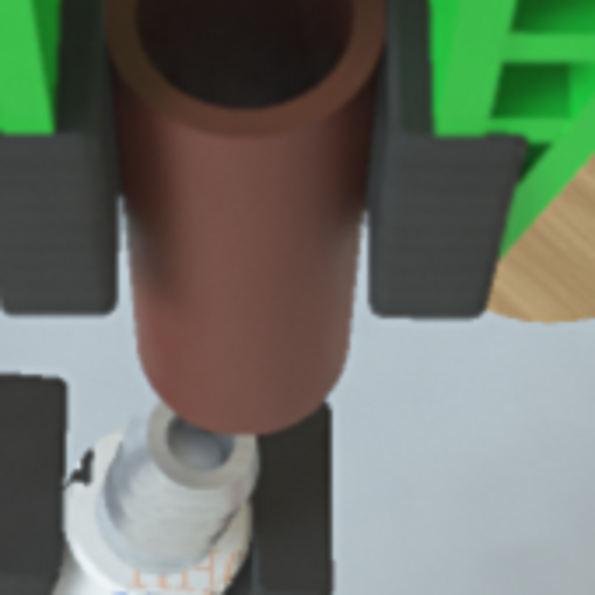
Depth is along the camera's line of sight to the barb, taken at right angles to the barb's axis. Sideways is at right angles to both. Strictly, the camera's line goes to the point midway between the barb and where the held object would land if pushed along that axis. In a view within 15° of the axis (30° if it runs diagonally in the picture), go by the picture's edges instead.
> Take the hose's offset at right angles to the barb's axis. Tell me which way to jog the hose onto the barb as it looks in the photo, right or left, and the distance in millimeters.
Right, 0.8 millimeters
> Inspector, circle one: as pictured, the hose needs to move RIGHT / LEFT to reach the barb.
Right
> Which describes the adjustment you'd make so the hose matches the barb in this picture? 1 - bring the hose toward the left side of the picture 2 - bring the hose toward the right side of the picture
2
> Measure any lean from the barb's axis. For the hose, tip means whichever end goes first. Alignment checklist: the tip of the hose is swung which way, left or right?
right
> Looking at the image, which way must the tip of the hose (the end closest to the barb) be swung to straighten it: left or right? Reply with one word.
left
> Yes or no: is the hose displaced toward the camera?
Yes
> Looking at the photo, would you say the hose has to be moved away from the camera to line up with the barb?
Yes
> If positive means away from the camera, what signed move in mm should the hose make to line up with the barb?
+1.4 mm
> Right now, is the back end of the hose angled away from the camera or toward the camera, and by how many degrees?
Toward the camera, 5.4 degrees
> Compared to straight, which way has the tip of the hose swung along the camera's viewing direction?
Away from the camera
